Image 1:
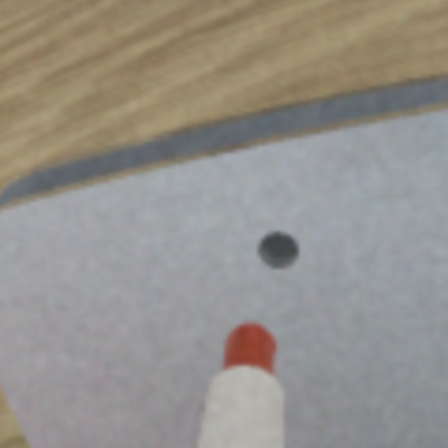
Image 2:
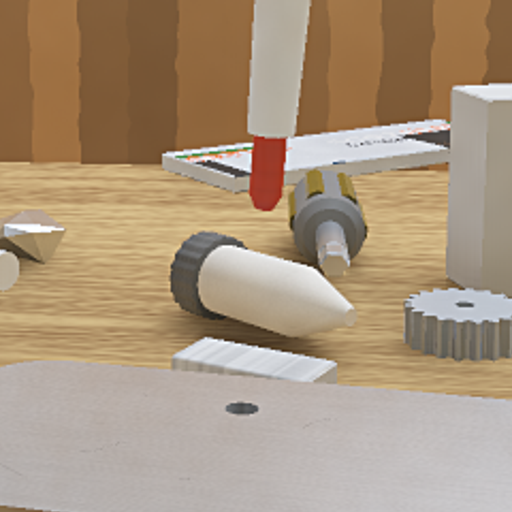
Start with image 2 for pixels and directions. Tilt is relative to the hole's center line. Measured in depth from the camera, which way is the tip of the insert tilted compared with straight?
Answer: Away from the camera

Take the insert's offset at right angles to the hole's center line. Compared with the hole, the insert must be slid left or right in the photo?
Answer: Left

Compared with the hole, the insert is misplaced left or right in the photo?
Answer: Right

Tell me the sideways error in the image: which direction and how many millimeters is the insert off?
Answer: Right, 4.3 mm

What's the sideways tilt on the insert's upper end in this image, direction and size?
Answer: Right, 4°

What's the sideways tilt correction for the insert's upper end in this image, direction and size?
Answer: Left, 4°

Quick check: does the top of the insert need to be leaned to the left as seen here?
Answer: Yes.

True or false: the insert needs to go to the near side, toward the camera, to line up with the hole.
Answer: True

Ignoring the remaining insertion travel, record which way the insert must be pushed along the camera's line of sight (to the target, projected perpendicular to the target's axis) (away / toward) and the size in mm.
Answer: Toward, 6.3 mm
